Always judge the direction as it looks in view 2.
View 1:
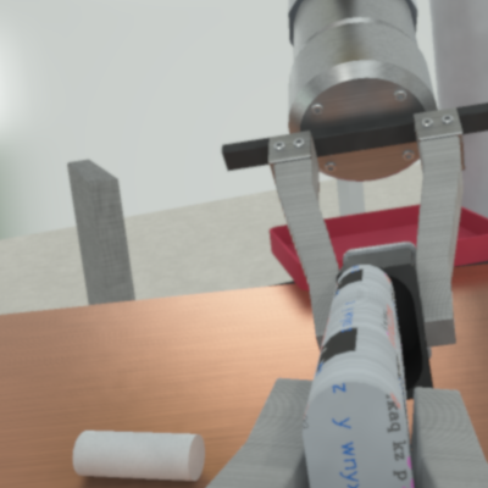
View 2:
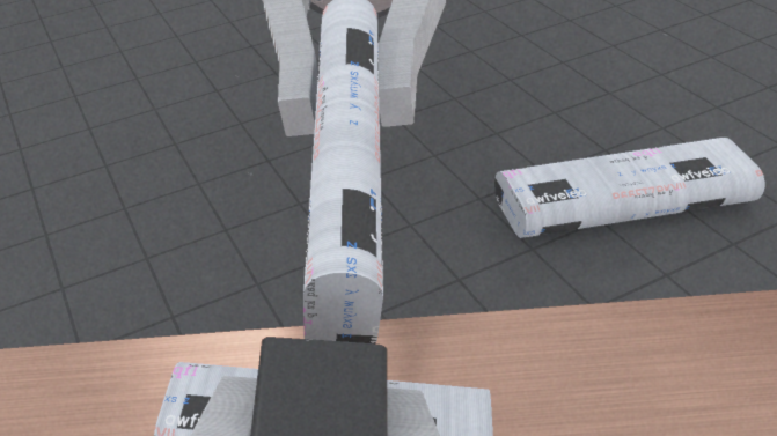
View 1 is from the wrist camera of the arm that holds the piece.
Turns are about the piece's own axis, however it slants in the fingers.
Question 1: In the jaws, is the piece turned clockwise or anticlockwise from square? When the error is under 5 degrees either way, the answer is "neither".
Clockwise
